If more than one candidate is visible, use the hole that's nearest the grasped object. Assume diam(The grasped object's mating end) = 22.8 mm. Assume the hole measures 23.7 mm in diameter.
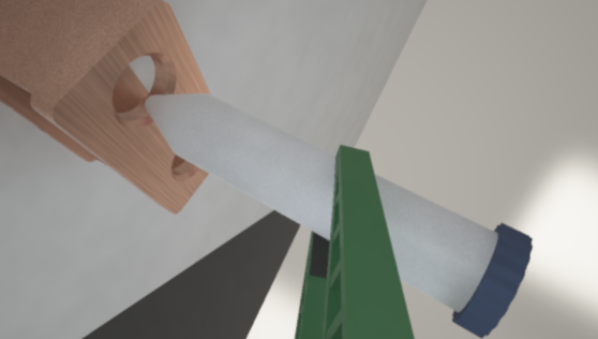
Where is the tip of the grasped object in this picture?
(151, 103)
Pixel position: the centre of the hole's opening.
(146, 91)
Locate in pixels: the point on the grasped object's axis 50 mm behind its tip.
(268, 163)
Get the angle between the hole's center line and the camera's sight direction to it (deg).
53.0°
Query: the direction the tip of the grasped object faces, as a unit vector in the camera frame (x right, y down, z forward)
[-0.86, -0.43, 0.28]
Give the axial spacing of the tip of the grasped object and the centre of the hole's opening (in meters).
0.001 m
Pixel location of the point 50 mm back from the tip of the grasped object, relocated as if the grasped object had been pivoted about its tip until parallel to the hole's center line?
(273, 171)
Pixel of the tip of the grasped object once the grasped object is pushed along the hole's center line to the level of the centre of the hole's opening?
(148, 101)
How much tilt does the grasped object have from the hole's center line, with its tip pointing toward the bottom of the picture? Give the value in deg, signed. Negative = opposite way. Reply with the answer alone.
1.5
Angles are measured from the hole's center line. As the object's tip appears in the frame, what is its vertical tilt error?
Tip tilted down
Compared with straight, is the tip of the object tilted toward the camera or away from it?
The tip is tilted 8.3° away from the camera.
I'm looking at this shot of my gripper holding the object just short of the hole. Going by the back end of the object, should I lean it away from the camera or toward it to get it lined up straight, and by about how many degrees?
Away from the camera, 8.3°
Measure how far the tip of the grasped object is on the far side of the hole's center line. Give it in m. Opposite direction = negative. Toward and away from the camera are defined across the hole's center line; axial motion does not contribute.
0.003
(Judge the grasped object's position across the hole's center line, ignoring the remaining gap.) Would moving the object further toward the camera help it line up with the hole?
Yes
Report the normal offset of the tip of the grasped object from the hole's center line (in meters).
0.004 m
